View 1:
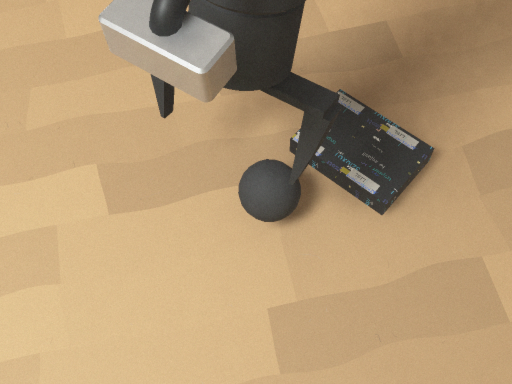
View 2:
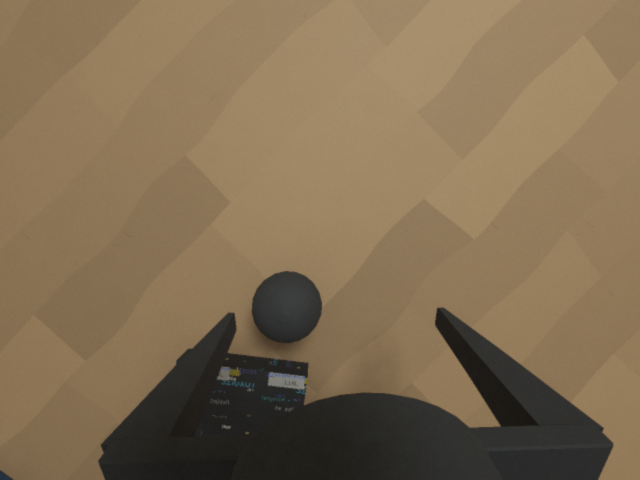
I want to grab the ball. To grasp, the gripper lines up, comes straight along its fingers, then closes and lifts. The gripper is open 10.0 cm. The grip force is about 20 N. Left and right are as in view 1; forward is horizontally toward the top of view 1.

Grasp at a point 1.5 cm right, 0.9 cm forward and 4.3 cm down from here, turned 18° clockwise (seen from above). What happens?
It's held firmly, and lifts cleanly.
